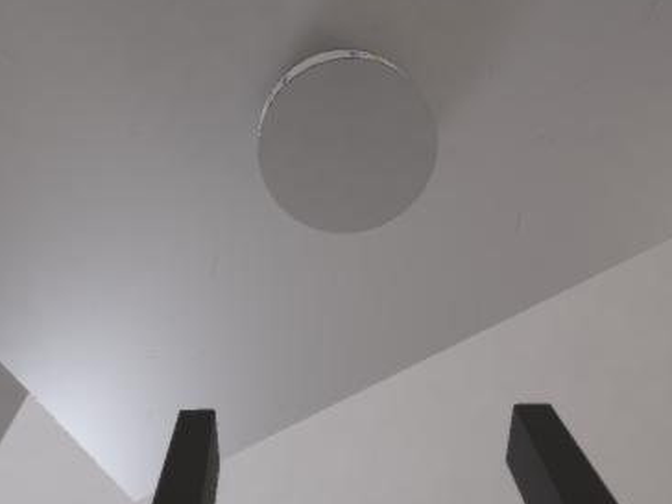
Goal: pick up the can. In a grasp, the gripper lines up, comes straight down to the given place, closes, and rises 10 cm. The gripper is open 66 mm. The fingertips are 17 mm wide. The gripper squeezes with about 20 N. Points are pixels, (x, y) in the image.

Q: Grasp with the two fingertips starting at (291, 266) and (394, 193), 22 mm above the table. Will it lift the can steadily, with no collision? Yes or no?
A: No
